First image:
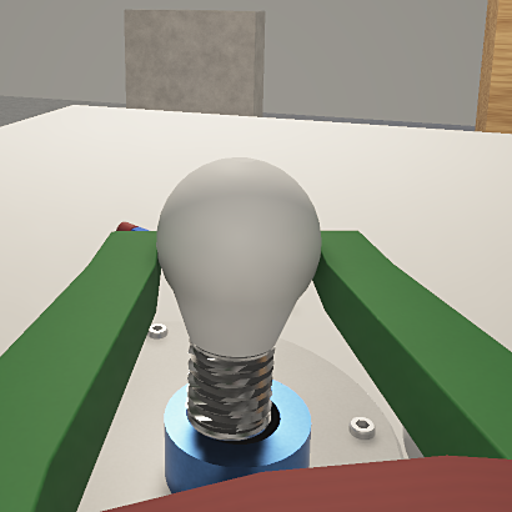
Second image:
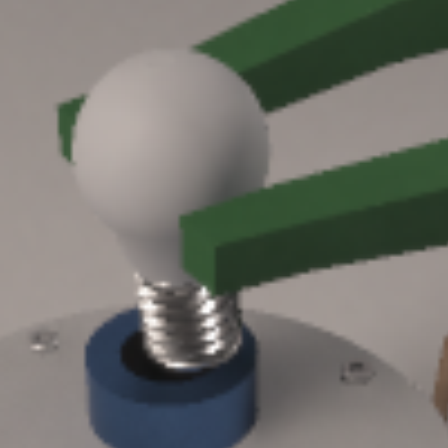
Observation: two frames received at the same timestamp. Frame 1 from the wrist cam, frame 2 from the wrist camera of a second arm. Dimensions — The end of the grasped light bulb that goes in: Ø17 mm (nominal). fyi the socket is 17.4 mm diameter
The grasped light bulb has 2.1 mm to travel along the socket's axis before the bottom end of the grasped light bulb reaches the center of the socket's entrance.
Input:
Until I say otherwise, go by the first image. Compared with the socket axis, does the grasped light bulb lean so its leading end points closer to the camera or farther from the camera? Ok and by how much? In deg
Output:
Closer, 4°
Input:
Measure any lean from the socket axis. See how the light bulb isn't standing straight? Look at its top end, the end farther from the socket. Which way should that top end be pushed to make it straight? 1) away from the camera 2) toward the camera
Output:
2
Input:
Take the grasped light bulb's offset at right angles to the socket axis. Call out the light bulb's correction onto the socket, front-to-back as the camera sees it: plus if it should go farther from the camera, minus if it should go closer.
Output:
+3.4 mm
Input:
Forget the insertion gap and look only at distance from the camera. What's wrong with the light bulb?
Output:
Too close to the camera.
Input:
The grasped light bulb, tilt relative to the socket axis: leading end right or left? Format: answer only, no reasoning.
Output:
Left
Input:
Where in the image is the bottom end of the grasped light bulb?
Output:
(227, 416)
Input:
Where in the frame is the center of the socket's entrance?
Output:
(237, 414)
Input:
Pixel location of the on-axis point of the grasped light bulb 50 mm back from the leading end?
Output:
(242, 166)
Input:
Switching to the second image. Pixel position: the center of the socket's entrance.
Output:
(171, 352)
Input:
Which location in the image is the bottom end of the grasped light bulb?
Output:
(193, 342)
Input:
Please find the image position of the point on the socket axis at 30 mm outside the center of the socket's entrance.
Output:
(165, 197)
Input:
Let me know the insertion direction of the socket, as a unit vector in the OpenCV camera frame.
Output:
[0.03, 0.73, 0.68]
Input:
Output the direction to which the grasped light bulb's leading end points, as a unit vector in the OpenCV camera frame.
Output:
[0.10, 0.74, 0.67]
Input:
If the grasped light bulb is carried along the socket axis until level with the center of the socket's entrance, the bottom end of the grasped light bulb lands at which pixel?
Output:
(194, 352)
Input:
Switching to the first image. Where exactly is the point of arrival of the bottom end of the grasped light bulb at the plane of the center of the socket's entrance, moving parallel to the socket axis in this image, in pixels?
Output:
(227, 425)
